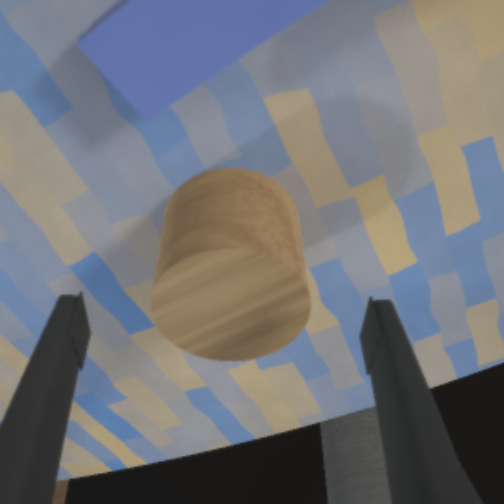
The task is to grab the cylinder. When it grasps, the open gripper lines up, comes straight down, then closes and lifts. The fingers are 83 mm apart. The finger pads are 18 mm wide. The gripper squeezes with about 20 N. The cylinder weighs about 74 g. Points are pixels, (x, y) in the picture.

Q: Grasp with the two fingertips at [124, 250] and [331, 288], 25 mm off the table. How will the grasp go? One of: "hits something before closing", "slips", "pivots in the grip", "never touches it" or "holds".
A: holds
